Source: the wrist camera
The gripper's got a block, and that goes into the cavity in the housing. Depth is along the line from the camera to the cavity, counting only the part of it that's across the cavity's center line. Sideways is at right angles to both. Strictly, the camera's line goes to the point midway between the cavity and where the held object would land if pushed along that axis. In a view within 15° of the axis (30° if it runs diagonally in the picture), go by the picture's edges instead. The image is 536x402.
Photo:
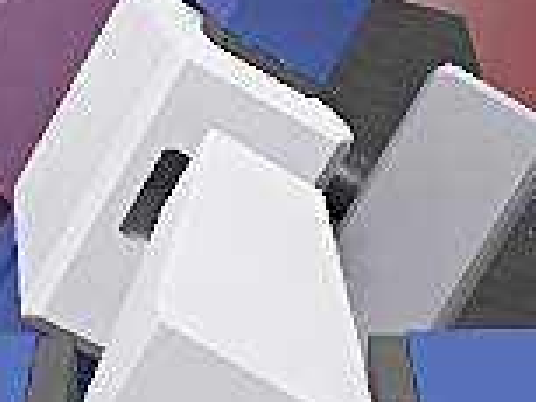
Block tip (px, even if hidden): (242, 203)
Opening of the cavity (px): (198, 218)
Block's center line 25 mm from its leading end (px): (239, 242)
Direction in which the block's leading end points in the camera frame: [0.00, -0.15, 0.99]
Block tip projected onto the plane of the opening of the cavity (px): (226, 177)
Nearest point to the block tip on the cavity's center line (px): (212, 246)
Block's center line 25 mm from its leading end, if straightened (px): (282, 267)
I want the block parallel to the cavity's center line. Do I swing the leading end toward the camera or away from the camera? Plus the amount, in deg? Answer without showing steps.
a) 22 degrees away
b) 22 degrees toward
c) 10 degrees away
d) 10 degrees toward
d
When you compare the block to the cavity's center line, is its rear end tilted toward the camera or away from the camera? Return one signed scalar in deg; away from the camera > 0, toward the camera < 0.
-10
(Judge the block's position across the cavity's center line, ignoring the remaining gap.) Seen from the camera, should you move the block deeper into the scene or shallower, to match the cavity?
Deeper
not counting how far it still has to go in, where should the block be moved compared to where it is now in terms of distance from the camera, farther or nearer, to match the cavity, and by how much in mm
farther, 3 mm
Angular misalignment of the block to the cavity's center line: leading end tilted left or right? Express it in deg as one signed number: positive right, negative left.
6
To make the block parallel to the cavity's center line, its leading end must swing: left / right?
Left
